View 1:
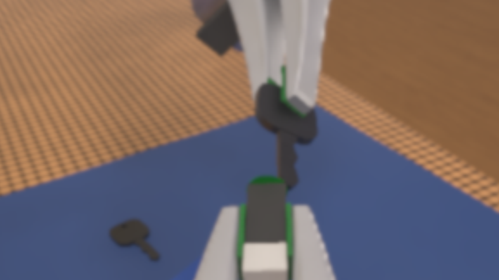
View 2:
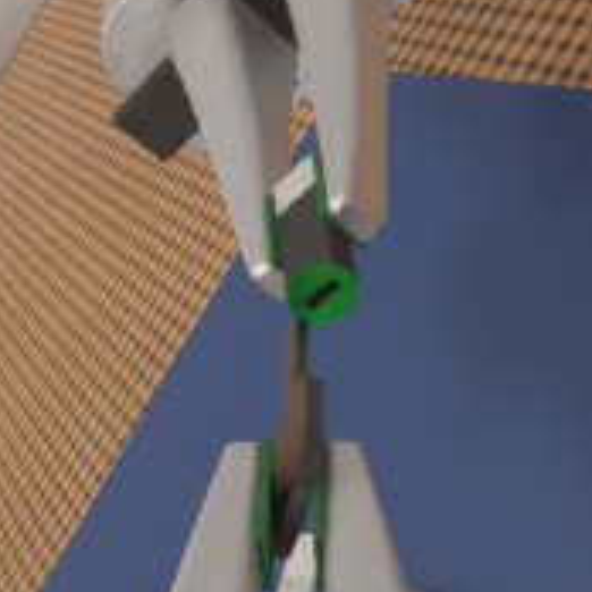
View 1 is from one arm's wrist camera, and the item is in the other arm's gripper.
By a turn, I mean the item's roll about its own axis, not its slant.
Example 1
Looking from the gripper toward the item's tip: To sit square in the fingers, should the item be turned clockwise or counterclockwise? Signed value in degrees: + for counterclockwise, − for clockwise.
17
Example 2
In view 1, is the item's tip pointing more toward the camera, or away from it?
toward
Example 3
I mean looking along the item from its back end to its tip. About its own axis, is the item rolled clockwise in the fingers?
yes
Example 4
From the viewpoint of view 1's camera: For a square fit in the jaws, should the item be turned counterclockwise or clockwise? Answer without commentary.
clockwise
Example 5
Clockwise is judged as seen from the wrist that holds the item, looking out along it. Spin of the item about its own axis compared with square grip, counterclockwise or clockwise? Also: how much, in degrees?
17° clockwise
